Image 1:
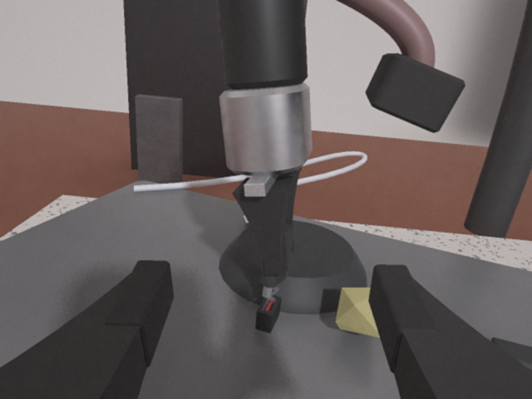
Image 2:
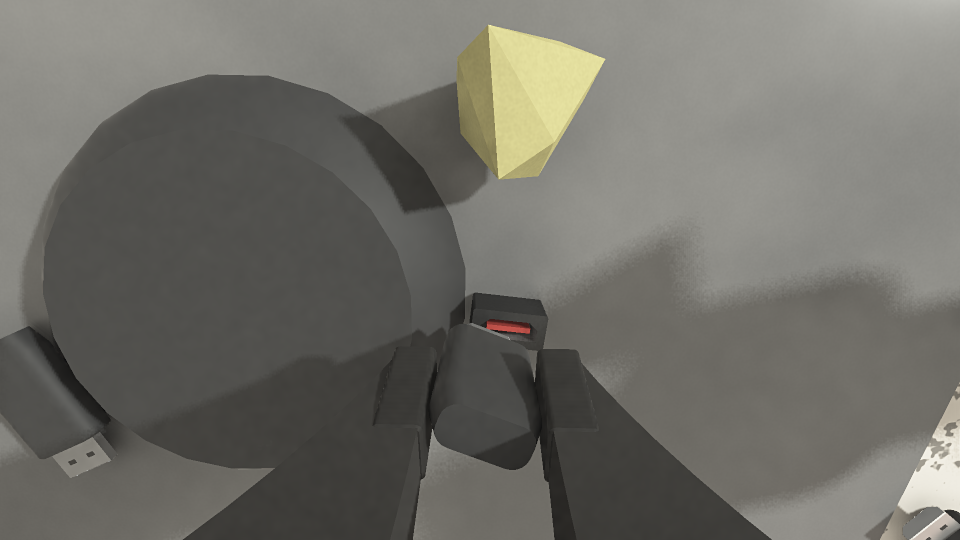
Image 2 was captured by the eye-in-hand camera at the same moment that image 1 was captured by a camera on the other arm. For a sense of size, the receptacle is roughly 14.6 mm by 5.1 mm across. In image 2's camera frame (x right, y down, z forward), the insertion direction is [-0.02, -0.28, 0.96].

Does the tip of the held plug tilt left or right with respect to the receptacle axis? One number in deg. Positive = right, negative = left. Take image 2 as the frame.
2

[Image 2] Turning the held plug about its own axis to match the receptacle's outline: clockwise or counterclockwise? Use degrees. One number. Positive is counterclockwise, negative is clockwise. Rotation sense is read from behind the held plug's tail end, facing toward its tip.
14

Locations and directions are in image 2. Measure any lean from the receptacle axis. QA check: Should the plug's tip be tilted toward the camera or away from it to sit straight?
The tip should be tilted 3° toward the camera.

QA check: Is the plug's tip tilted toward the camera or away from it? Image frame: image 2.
The tip is tilted 3° away from the camera.
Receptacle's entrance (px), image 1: [269, 304]
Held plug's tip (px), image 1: [271, 292]
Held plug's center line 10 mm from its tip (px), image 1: [273, 278]
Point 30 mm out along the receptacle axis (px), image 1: [274, 260]
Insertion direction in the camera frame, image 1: [-0.08, 0.92, 0.38]
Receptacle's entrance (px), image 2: [508, 330]
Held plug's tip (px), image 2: [486, 337]
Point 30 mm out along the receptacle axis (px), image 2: [520, 391]
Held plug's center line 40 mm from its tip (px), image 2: [485, 427]
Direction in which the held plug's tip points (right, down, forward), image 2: [0.02, -0.24, 0.97]
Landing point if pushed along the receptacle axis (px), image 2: [486, 331]
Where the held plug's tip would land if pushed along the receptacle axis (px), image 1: [271, 298]

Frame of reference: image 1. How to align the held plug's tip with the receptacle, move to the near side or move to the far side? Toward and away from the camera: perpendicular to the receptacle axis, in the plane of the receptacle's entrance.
Near side

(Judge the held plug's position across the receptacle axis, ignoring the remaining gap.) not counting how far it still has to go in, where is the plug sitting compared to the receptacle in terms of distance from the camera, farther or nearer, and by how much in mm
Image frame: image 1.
farther, 6 mm
